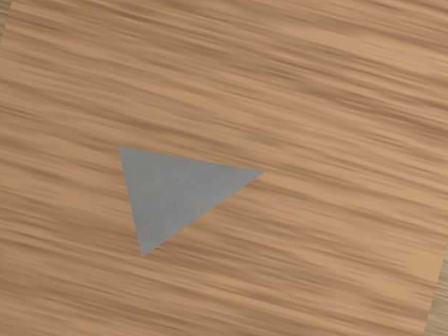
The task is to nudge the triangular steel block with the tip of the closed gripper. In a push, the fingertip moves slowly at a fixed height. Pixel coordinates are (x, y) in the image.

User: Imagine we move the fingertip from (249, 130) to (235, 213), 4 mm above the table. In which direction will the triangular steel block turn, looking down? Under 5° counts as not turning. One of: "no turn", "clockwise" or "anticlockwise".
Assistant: clockwise
